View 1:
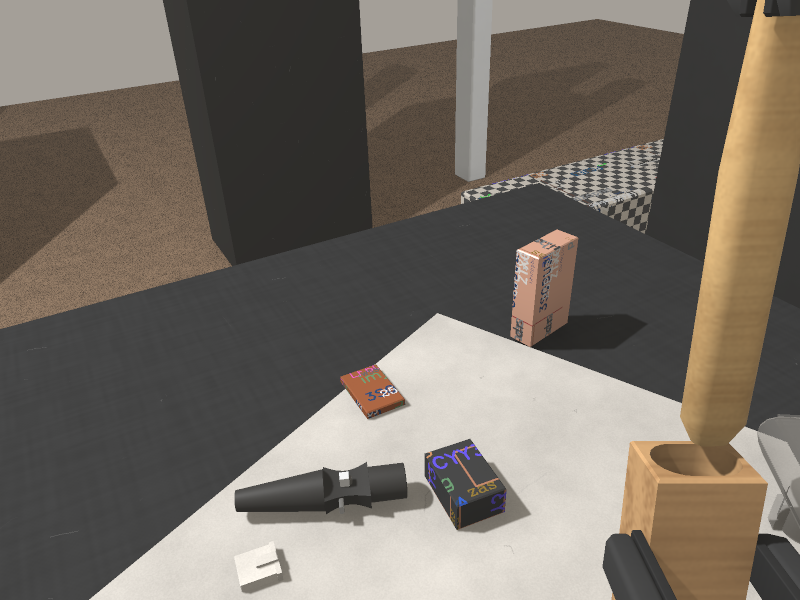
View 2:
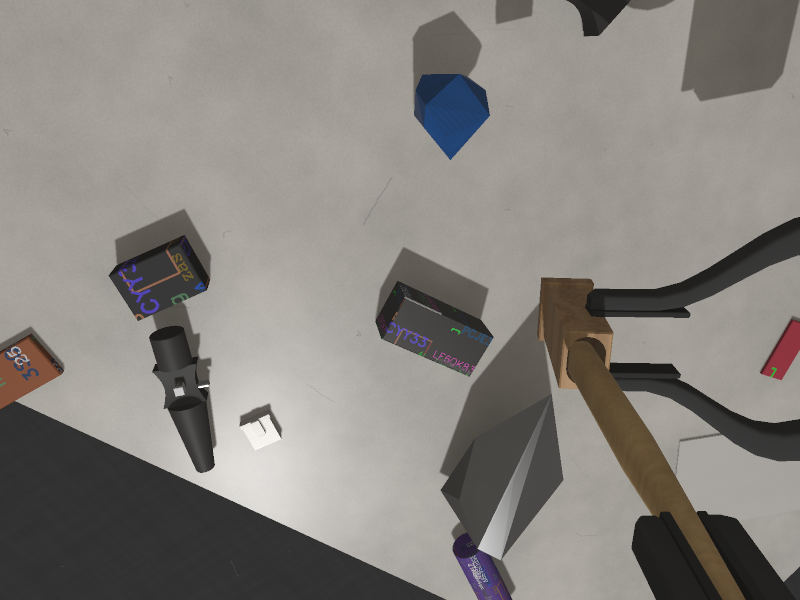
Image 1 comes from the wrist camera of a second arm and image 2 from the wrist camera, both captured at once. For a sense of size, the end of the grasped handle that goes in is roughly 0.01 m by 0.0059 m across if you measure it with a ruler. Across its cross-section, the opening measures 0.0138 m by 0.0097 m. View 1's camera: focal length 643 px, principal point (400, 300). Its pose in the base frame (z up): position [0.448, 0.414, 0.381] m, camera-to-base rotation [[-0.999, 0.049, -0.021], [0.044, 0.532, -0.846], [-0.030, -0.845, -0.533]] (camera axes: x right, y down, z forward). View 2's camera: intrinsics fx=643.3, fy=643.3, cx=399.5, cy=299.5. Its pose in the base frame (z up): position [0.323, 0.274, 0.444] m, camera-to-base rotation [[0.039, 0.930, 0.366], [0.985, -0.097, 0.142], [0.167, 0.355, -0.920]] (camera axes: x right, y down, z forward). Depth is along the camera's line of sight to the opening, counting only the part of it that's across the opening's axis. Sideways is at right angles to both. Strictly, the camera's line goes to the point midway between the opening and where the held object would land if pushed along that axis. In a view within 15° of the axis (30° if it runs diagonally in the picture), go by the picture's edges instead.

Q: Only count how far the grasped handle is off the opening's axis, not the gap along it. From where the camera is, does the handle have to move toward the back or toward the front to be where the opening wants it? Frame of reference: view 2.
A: back
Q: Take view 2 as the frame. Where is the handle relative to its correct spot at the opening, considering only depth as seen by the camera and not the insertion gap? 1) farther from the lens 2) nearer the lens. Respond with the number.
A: 2
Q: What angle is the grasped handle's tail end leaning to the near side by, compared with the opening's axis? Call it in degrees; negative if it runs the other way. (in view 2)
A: -4.8
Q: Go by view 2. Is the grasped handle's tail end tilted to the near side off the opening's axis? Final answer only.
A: No
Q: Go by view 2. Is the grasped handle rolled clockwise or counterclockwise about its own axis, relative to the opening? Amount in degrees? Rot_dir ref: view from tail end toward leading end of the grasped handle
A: 0.0°
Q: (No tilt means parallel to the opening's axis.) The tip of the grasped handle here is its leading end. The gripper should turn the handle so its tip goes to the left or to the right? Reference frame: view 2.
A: So the tip goes to the right.
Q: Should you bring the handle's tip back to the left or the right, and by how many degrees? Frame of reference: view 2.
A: The right, 4.9°
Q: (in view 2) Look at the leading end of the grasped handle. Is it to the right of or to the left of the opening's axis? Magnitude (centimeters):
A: 0.1 cm left
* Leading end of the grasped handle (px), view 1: (709, 439)
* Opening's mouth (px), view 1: (695, 459)
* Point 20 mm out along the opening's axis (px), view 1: (713, 340)
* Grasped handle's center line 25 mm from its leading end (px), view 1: (734, 298)
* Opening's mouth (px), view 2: (585, 361)
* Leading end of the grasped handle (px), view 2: (576, 352)
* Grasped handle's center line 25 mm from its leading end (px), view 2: (607, 402)
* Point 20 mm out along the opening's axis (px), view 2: (600, 398)
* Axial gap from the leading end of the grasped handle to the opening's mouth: 0.2 cm
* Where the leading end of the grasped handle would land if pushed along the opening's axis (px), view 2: (575, 349)
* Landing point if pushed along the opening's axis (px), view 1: (707, 449)
